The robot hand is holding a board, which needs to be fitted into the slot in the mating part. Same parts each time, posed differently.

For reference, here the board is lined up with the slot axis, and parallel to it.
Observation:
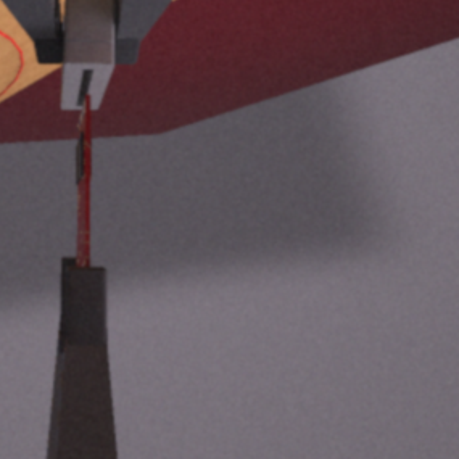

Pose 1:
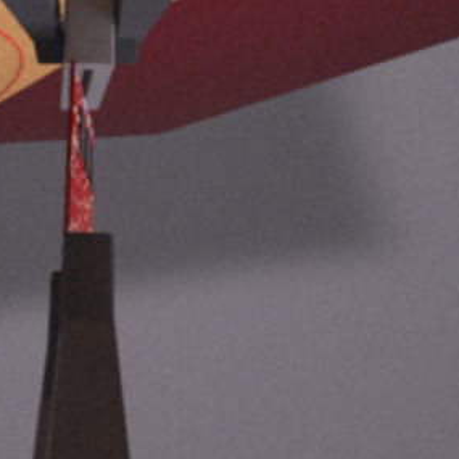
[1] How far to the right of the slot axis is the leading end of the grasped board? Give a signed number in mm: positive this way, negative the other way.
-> 0
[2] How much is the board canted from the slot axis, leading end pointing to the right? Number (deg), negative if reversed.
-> 1
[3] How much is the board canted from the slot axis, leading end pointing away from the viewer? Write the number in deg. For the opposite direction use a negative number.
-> 14
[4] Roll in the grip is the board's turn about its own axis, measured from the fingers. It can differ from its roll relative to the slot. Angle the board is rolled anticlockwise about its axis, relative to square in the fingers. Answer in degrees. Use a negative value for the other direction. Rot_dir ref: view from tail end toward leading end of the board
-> 14
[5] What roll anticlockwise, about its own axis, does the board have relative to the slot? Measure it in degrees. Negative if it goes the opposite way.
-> 10
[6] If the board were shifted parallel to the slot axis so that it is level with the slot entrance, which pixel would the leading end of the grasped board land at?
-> (83, 77)
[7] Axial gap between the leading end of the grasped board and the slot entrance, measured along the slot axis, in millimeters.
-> 8 mm

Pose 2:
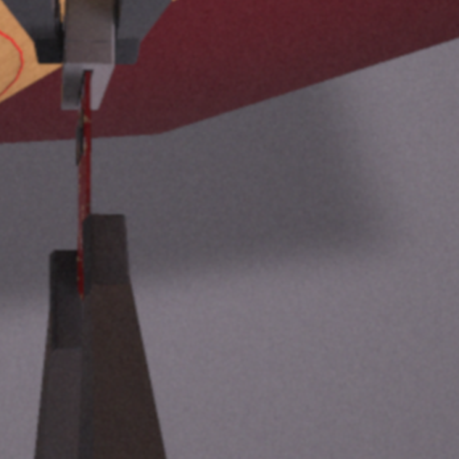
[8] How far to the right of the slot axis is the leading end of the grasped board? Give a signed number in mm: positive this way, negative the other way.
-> 0
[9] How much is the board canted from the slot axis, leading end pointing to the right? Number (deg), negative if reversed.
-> 0
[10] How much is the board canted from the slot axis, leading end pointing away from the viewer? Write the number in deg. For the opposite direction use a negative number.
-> 0
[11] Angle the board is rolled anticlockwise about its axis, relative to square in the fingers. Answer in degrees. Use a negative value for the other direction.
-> 10
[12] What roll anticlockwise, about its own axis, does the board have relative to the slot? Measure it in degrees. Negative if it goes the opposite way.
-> 0
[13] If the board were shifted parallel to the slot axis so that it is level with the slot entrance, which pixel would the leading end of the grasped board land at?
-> (83, 90)
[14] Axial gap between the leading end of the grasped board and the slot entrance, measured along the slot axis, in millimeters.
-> 0 mm

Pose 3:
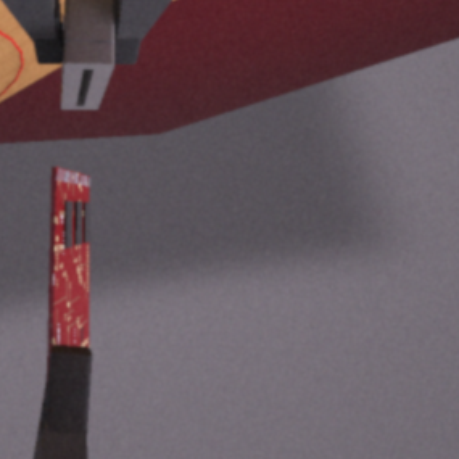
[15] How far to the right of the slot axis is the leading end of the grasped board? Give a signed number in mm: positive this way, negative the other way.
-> -4
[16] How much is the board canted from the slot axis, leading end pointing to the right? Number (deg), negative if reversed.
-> 0
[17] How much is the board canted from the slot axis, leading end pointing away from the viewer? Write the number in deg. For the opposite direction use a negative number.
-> -2
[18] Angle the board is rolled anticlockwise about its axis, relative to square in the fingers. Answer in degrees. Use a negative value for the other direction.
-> 16
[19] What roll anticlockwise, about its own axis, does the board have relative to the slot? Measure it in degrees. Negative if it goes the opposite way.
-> 16
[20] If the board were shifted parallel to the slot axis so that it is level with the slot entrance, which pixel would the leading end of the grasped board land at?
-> (74, 89)
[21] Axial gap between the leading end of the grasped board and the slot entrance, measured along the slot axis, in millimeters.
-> 29 mm

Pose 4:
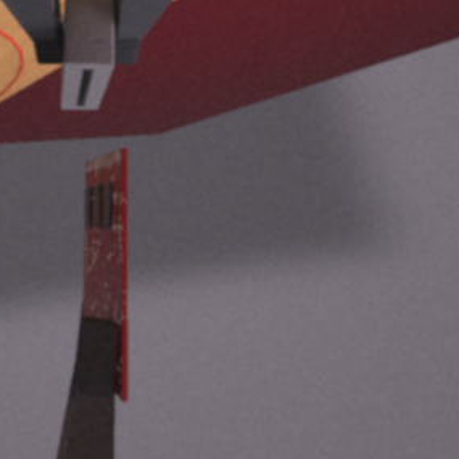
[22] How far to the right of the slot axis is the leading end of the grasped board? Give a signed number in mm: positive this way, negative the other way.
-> 7
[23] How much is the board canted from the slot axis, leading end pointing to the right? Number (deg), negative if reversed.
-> 1
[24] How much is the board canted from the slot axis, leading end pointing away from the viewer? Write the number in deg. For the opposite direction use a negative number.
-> -1
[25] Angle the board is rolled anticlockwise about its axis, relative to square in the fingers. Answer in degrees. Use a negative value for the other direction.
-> -13
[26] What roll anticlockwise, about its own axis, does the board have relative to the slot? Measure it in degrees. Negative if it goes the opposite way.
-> -10
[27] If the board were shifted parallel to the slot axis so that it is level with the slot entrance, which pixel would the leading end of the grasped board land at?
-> (103, 91)
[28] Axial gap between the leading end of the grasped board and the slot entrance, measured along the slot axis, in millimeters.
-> 24 mm

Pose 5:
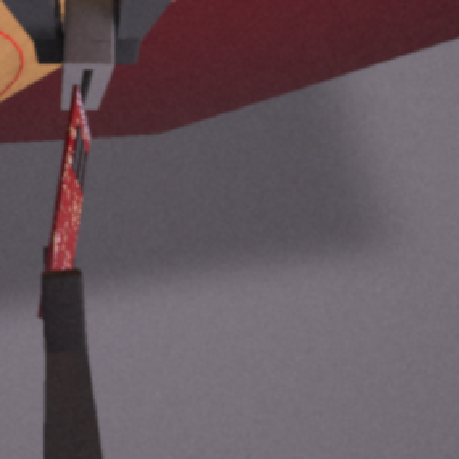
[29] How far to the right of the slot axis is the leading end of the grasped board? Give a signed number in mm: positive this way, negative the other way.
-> 0
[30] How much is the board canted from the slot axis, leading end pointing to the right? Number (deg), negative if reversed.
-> 7
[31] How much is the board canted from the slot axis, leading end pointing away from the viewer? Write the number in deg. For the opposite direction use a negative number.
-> 10
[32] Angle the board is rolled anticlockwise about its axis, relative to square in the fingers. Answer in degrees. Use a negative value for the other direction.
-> 11
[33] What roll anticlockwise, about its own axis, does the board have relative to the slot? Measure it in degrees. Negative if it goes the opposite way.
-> 9
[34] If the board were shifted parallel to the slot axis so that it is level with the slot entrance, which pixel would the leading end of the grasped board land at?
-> (82, 92)
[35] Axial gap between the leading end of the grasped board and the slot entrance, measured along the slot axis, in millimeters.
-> 8 mm

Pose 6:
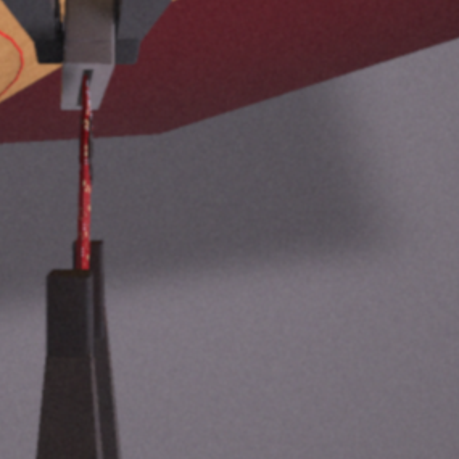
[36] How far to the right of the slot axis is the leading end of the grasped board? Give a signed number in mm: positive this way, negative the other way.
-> 2
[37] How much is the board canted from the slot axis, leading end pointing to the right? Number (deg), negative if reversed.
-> 1
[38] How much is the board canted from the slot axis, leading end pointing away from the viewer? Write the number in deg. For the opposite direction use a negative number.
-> 8
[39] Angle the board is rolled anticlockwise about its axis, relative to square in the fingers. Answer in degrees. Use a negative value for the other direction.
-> -2
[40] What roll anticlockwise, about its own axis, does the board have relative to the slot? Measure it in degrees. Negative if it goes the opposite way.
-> 6
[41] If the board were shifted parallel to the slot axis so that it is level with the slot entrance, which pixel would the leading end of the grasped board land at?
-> (88, 88)
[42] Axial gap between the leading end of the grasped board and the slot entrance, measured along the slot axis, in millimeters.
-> 5 mm

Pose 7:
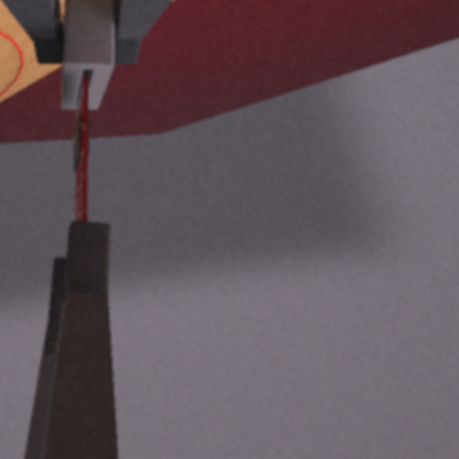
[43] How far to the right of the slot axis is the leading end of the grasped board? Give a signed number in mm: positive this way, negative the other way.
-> -1
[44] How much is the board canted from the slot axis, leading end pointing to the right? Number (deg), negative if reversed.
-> 0
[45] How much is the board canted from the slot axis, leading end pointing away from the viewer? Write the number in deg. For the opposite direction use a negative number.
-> 0
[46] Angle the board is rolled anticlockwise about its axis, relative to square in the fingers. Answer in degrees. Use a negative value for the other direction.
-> 4
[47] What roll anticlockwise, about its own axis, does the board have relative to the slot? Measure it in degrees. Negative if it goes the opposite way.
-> 0
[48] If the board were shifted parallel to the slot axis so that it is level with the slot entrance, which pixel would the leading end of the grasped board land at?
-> (81, 90)
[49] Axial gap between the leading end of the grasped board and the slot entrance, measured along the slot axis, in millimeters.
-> 2 mm
